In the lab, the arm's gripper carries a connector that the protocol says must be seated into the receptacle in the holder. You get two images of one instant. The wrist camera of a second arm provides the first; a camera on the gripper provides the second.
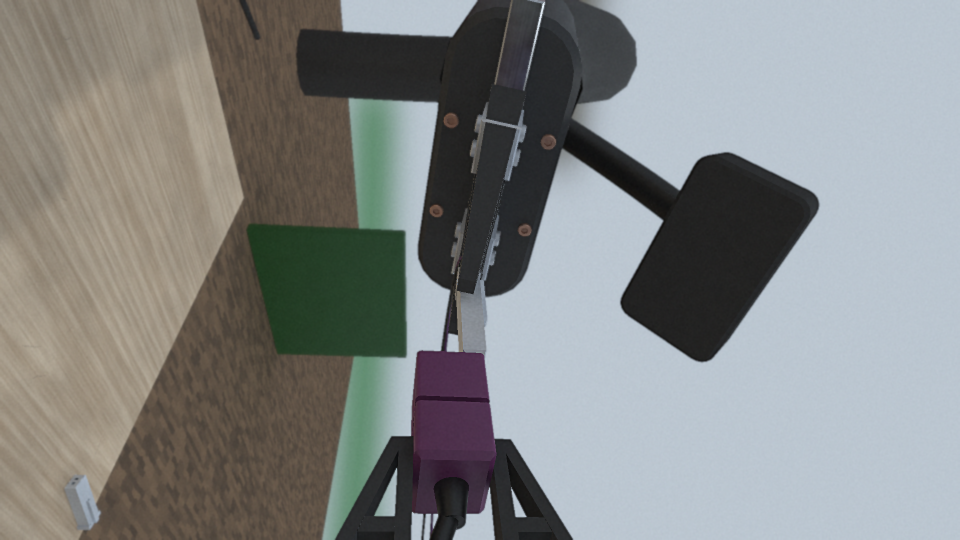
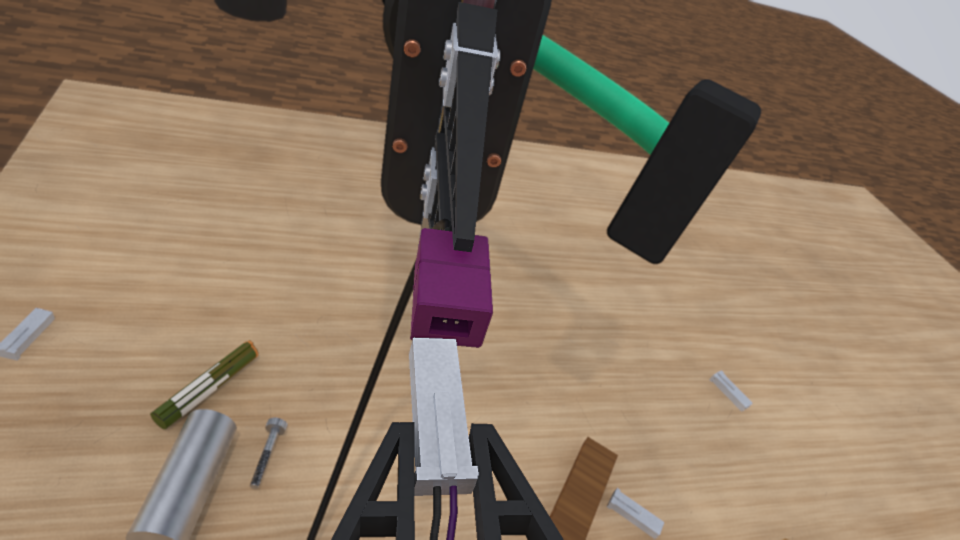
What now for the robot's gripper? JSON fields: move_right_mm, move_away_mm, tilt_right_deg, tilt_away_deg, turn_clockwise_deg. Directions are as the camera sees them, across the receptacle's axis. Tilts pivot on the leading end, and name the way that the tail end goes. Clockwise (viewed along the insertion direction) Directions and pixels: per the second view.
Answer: {"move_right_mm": 3.6, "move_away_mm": 7.0, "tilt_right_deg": -6, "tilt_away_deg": -1, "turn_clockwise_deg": -1}
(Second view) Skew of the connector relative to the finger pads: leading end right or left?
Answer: Left
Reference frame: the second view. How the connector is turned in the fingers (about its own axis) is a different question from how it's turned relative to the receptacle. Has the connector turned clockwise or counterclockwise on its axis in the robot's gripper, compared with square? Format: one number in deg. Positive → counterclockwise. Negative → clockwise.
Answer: -4
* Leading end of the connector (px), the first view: (472, 363)
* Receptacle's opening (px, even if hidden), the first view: (446, 380)
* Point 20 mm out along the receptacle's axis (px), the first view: (444, 317)
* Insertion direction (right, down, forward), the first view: [0.08, 0.55, -0.83]
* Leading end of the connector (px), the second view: (432, 345)
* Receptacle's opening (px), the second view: (450, 327)
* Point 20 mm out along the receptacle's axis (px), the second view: (450, 411)
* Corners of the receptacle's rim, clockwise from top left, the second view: (432, 316), (473, 320), (468, 337), (428, 333)
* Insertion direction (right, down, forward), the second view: [-0.03, -0.70, 0.71]
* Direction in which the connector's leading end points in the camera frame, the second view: [-0.13, -0.71, 0.69]
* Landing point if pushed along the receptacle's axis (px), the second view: (433, 304)
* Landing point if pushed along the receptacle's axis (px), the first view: (476, 398)
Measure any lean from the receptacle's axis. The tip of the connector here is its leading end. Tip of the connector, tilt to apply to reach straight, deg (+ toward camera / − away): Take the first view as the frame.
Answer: 6°
